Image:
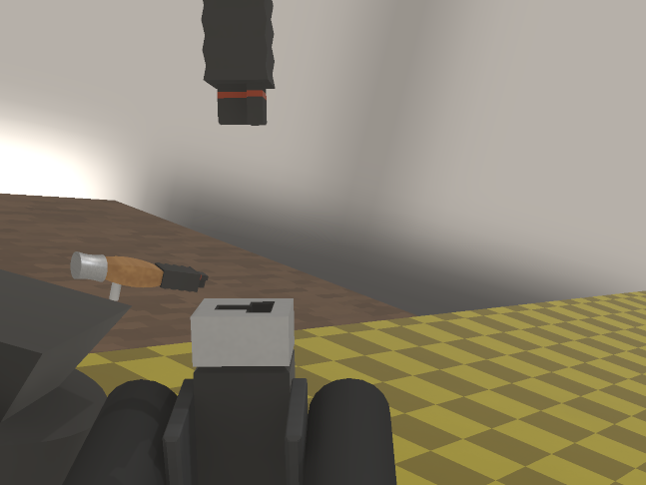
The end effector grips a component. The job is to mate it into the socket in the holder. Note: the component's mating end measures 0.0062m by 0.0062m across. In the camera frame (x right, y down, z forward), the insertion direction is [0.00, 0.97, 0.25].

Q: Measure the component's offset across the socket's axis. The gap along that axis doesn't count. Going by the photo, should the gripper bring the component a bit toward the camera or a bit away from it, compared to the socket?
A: A bit toward the camera, 13.8 mm.
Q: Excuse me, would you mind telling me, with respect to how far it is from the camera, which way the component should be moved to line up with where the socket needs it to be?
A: Nearer the camera
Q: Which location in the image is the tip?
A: (242, 124)
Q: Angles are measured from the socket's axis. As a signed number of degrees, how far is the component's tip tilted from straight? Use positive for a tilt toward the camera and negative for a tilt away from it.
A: +4.1°
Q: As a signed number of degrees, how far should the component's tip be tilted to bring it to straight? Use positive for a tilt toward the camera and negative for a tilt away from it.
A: -4.1°
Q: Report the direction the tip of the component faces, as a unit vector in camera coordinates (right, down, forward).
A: [0.01, 0.98, 0.18]
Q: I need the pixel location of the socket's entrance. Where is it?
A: (244, 307)
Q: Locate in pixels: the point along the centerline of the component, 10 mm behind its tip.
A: (239, 47)
